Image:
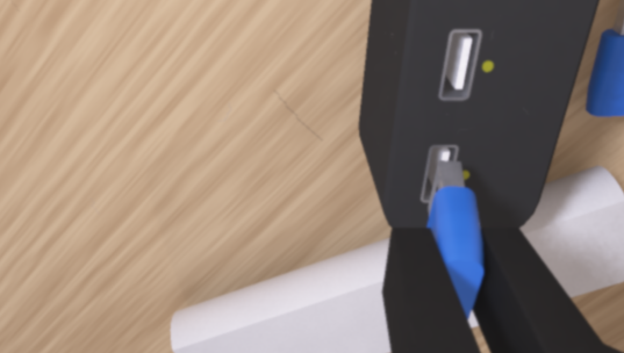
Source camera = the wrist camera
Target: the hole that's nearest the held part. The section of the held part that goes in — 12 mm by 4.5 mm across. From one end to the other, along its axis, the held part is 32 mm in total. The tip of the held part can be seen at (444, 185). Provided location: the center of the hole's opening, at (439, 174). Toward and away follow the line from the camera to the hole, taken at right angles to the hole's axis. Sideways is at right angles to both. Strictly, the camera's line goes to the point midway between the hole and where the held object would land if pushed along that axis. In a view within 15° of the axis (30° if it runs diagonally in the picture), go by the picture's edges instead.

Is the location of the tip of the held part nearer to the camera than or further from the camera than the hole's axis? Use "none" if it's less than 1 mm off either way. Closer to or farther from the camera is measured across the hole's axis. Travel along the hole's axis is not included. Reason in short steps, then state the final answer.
Tip at (444, 185), hole at (439, 174)
Gap along the axis ≈ 4.5 mm
Pushed straight in, it lands at (439, 174)
Its miss has a component of 0.3 px further from the camera
Scale that way ≈ 4.07 px/mm
Offset = 0.3 / 4.07 = 0.1 mm
Final answer: none
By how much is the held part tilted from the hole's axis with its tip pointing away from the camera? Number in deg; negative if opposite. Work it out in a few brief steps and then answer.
Tip at (444, 185)
20 mm back along its center line: (450, 249)
If it were straight, that would be at (470, 239)
The difference has a component of 2.5 px further from the camera
At about 4.4 px/mm, that's 2.5 / 4.4 = 0.6 mm
Its tail end leans asin(0.6 / 20) = 2° that way, so its tip points nearer to the camera
Final answer: -2
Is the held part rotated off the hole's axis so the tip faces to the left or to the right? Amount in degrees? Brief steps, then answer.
Tip at (444, 185)
20 mm back along its center line: (450, 249)
If it were straight, that would be at (470, 239)
The difference has a component of 22.6 px to the left
At about 5.79 px/mm, that's 22.6 / 5.79 = 3.9 mm
Its tail end leans asin(3.9 / 20) = 11° that way, so its tip points to the right
Final answer: 11 deg right
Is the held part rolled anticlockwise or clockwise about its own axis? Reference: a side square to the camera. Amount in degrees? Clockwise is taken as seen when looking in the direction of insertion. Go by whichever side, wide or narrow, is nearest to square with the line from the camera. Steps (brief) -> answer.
Across its tip, its midline runs from (433, 184) to (455, 185)
Square to the camera, that would run from (432, 186) to (455, 183)
So it's rolled about 15° clockwise
Final answer: 15 deg clockwise
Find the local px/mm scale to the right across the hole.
5.0
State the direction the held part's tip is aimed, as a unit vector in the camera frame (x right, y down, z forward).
[0.15, -0.68, 0.72]
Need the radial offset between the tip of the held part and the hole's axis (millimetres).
0.1
